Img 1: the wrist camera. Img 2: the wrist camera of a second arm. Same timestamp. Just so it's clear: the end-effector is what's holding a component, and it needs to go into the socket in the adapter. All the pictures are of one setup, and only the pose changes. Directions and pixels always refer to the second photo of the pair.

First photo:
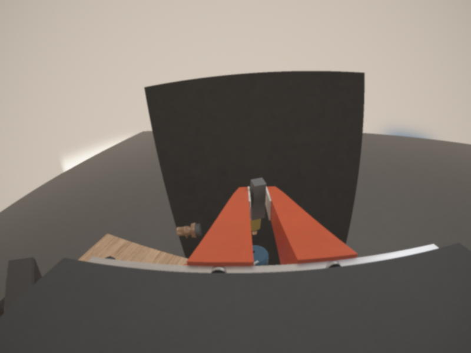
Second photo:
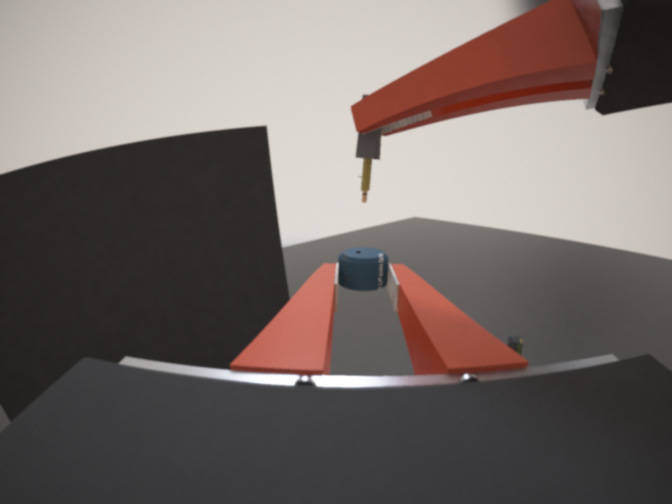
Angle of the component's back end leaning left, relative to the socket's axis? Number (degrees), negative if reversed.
-4
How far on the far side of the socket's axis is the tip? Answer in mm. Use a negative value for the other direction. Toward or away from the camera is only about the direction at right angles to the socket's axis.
-0.3
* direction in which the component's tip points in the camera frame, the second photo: [-0.08, 0.96, 0.27]

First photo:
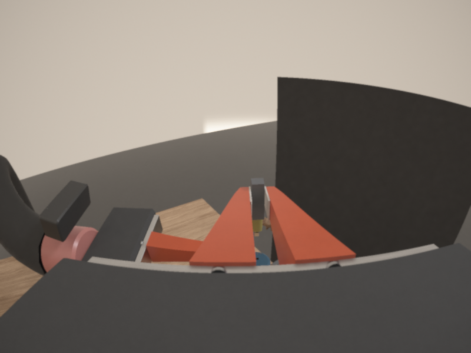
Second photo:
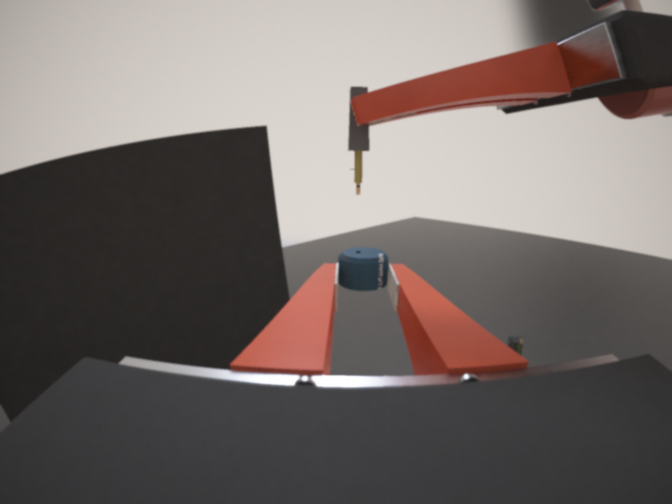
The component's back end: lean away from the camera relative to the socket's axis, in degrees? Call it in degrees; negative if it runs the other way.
0
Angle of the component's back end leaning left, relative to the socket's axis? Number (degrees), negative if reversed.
0
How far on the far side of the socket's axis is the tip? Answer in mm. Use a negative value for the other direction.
-0.7
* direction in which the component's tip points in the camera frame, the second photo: [0.00, 0.96, 0.26]

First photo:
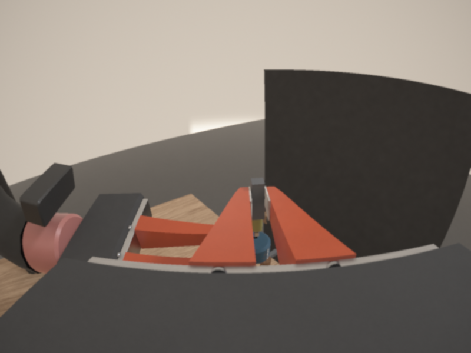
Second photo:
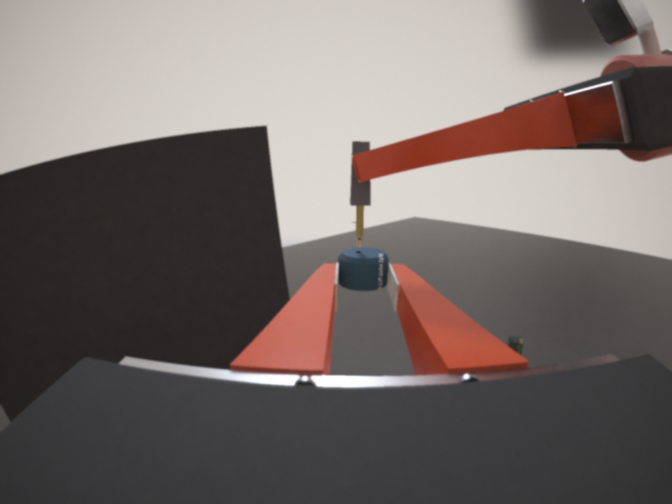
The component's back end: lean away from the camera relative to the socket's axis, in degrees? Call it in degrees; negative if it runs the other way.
0
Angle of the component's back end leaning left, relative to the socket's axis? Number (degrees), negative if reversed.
0
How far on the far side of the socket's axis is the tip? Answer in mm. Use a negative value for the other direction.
1.0
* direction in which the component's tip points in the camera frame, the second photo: [0.00, 0.96, 0.26]

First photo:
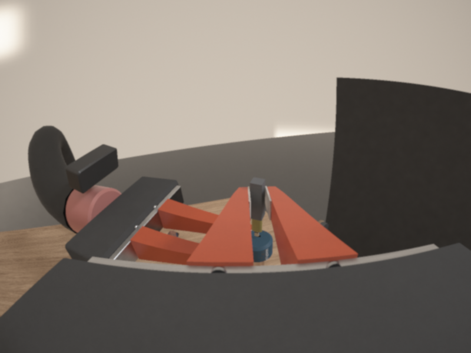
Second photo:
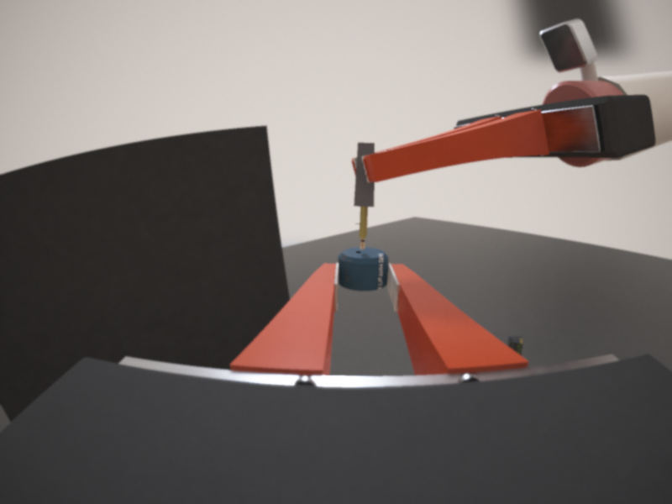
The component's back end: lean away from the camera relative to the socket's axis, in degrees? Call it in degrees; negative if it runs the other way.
4
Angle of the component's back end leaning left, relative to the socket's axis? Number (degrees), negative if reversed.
-1
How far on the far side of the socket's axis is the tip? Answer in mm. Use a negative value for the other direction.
-0.9
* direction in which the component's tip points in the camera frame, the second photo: [-0.03, 0.98, 0.20]

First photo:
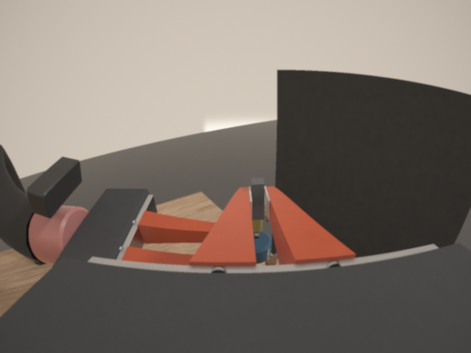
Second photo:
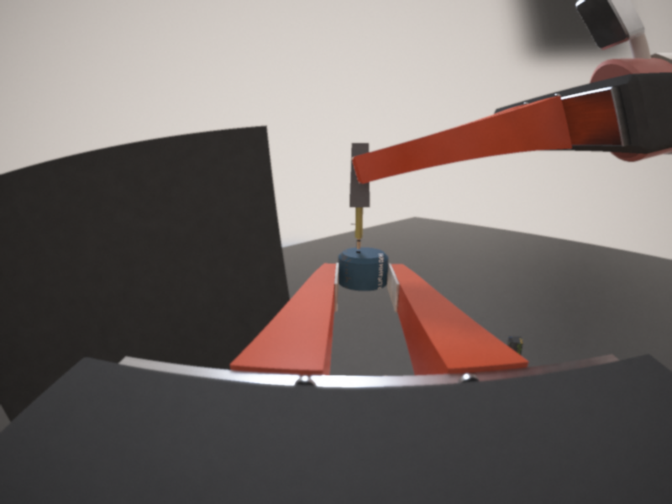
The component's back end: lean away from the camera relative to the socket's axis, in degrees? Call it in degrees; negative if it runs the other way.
0
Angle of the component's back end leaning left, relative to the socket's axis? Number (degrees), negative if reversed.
0
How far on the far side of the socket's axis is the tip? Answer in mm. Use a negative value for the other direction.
0.0
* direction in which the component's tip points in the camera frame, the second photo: [0.00, 0.96, 0.26]

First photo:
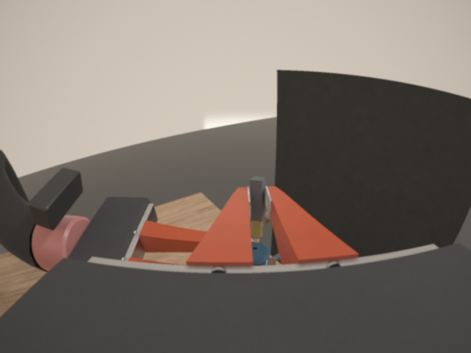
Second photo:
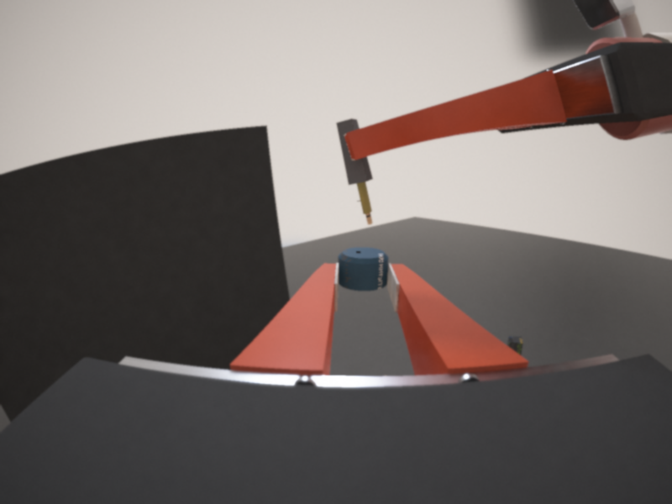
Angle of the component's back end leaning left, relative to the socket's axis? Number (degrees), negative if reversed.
13
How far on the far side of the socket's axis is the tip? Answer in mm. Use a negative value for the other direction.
1.1
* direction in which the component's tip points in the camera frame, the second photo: [0.23, 0.94, 0.24]
